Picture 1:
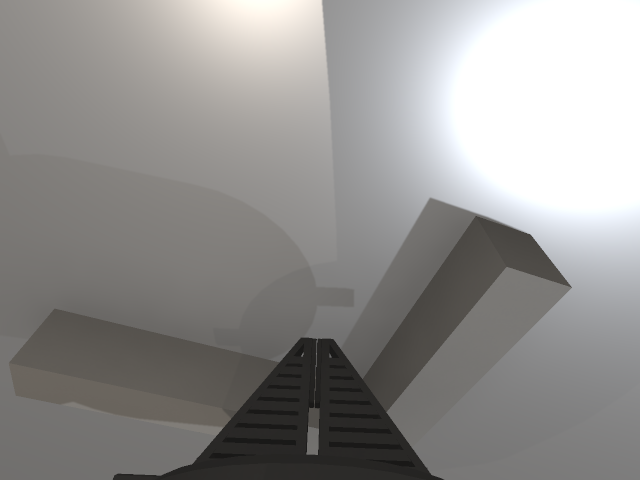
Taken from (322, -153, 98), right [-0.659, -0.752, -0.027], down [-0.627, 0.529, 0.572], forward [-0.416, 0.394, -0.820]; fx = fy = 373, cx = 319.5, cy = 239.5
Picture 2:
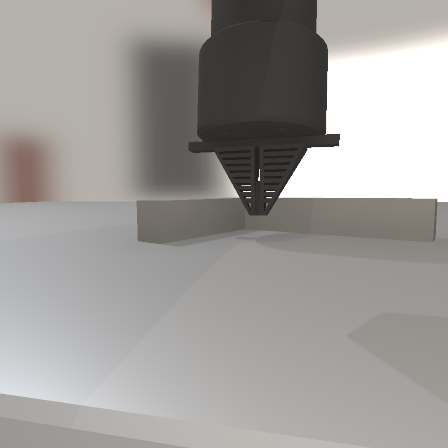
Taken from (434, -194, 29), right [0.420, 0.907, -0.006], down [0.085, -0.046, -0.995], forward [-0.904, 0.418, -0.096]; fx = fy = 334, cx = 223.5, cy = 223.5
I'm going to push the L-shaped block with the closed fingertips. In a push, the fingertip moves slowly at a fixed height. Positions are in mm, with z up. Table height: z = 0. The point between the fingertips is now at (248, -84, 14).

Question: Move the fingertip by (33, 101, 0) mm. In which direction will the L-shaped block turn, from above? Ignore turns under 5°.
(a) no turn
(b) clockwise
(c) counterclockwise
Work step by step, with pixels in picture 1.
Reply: The push goes from (317, 341) to (78, 403).
In picture 1, it goes mostly left.
The center of mass is at (303, 377).
The push's line passes above the center of mass.
Pushing left, above the center of mass, turns it counterclockwise.
Answer: c

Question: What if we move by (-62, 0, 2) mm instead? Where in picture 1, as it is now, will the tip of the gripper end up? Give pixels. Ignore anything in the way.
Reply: (417, 423)
